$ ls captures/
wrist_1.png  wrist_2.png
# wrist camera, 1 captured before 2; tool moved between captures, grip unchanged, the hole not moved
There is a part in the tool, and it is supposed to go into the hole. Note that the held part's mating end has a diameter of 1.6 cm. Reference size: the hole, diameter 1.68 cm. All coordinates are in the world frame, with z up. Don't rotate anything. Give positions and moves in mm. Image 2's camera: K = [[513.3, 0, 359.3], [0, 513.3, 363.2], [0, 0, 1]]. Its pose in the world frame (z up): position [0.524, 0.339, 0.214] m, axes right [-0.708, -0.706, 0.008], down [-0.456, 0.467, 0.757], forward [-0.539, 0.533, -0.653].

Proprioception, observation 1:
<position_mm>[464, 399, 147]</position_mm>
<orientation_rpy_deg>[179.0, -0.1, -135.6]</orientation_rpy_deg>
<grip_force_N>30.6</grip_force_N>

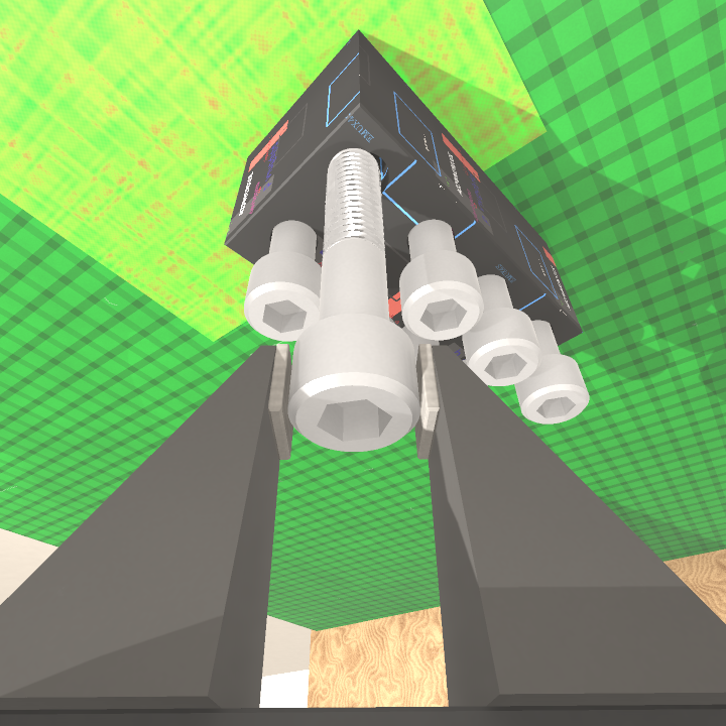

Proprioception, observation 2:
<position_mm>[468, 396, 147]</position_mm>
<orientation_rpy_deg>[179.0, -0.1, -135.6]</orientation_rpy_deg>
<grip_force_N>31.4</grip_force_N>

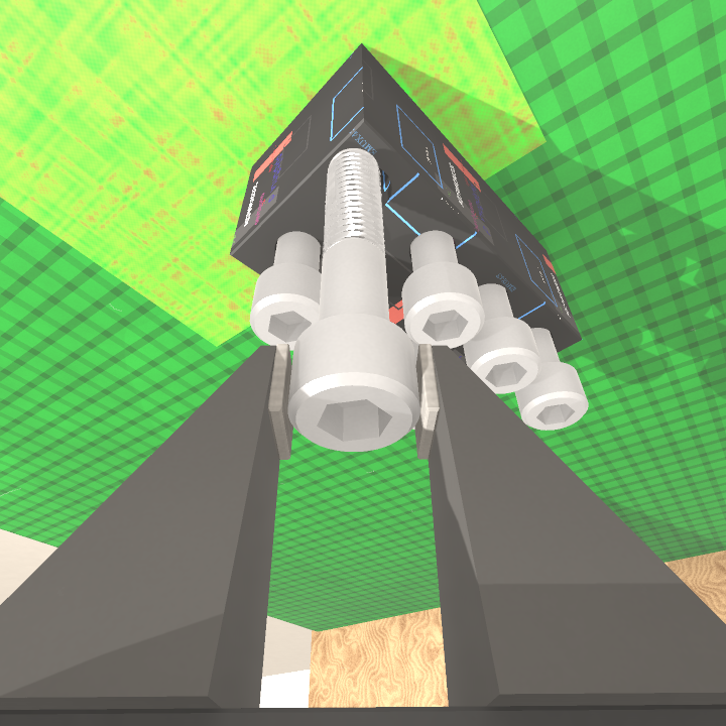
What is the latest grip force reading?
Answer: 31.4 N

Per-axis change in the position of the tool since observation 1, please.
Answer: [4, -3, 0]

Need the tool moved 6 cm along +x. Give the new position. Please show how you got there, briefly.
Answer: Now at [468, 396, 147]
Move by [60, 0, 0]
x: 468 + 60 = 528
y: 396 + 0 = 396
z: 147 + 0 = 147
Answer: [528, 396, 147]
